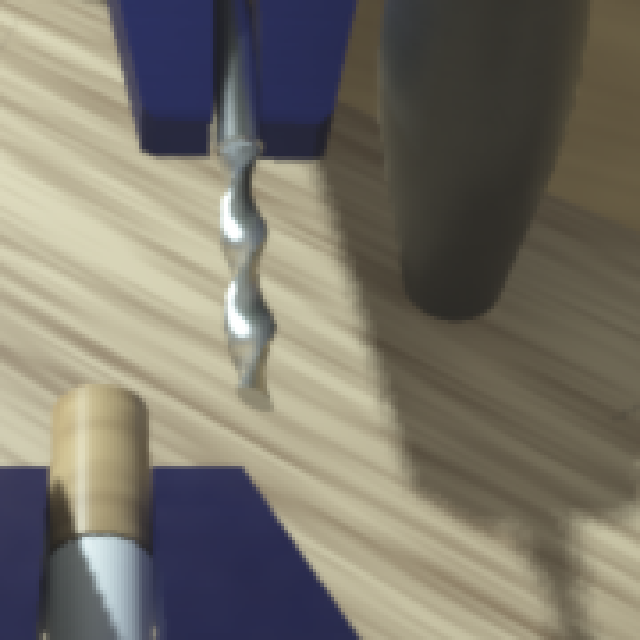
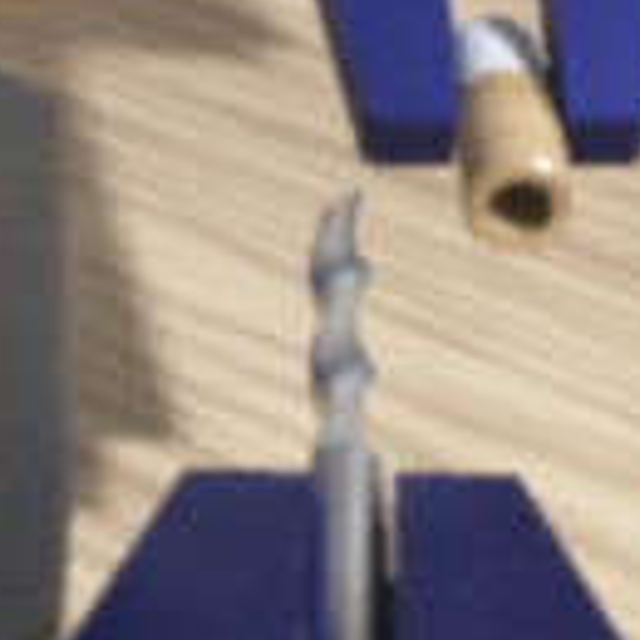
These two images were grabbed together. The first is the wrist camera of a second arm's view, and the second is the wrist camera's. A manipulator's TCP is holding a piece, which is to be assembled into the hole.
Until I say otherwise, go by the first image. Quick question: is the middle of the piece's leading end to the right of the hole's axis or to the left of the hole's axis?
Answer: Right

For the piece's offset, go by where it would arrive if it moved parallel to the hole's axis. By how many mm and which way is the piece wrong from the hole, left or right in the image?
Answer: 13 mm right

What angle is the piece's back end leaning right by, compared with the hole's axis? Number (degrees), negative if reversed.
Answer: 1

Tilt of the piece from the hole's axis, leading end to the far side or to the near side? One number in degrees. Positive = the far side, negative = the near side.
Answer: 1
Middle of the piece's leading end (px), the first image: [255, 399]
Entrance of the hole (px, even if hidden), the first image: [100, 410]
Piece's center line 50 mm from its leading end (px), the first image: [231, 20]
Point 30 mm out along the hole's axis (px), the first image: [100, 165]
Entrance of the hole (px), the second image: [520, 209]
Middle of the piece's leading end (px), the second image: [340, 213]
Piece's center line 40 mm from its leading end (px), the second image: [348, 590]
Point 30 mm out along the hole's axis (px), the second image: [574, 477]
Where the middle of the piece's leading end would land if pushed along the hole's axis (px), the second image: [340, 206]
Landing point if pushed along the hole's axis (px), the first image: [255, 408]
